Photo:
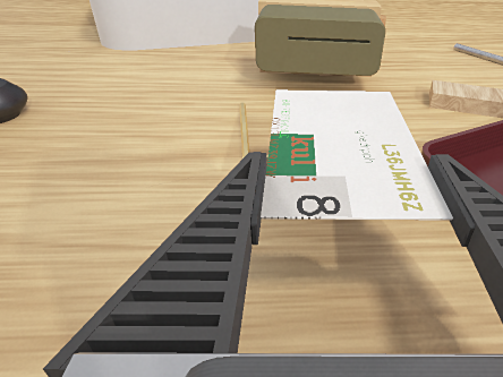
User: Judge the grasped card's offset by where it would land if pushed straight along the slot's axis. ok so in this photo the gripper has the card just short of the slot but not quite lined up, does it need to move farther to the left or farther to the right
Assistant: farther to the right
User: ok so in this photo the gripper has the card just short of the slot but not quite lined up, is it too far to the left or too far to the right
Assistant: too far to the left
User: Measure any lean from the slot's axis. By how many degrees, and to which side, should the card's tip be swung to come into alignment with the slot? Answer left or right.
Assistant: 2 degrees, right
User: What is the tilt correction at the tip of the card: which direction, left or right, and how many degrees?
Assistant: Right, 2°
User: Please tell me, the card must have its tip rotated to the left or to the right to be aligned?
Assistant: To the right.
